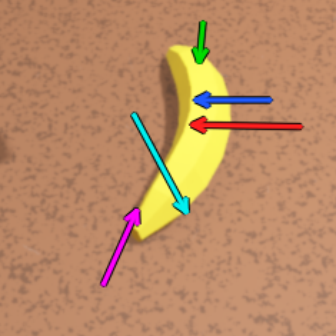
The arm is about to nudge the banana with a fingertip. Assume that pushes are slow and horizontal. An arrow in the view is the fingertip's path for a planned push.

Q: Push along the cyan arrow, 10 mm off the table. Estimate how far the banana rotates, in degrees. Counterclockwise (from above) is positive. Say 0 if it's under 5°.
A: 20
